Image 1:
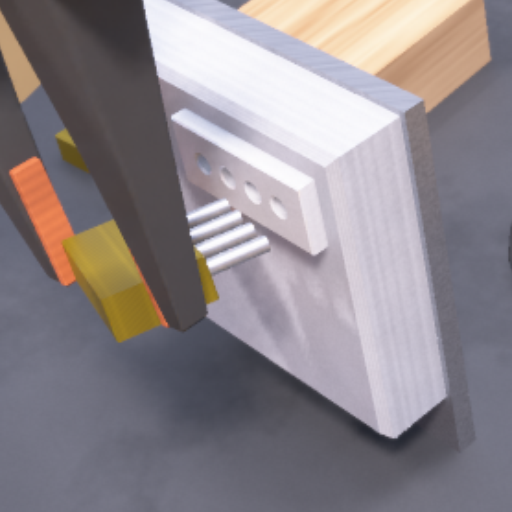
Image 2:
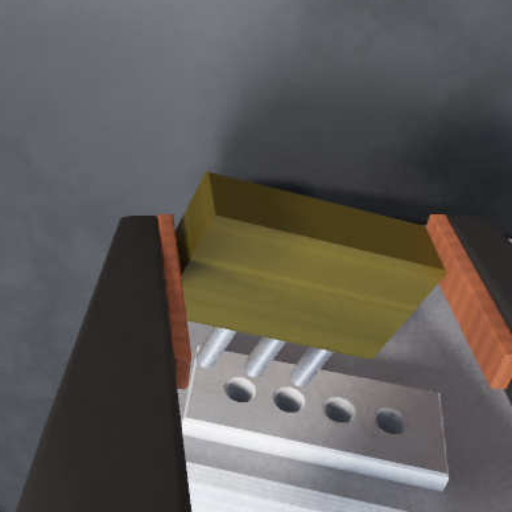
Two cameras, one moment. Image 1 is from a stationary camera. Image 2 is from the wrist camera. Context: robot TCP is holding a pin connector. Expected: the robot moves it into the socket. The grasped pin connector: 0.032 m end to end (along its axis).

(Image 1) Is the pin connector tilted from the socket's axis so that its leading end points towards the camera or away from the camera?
towards

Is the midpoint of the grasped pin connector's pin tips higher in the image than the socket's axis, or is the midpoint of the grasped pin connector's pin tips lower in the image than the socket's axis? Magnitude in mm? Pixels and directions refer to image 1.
6.9 mm lower

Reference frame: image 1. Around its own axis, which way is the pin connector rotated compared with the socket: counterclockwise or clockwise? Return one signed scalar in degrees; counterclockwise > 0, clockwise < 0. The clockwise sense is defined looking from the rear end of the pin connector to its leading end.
15

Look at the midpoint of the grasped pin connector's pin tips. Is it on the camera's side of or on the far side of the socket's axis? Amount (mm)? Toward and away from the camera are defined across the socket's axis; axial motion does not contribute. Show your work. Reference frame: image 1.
Image 1: leading end at [246, 223], socket at [239, 185]
Image 2: leading end at [229, 364], socket at [313, 404]
Let g be the gap along the axis, d the offset away from image 1's camera, and s the offset downward in image 1
s ≈ 6.9 mm
In image 1 it looks 2.9 mm out along the axis: 0.91 g + 0.42 d = 2.9
In image 2 it looks -13.7 mm across the axis (right is positive): 0.64 d - 0.77 s = -13.7
Solving: g = 9.2 mm, d = -13.1 mm
=> 13.1 mm to the camera's side

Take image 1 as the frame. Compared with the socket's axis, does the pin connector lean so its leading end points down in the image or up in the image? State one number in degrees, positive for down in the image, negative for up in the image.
11
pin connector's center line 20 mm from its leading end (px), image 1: [148, 264]
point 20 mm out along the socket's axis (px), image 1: [160, 236]
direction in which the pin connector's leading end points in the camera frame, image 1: [0.88, -0.39, 0.29]
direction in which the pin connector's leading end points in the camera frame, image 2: [-0.29, 0.72, 0.63]
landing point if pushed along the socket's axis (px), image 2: [222, 402]
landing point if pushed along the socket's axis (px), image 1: [283, 199]
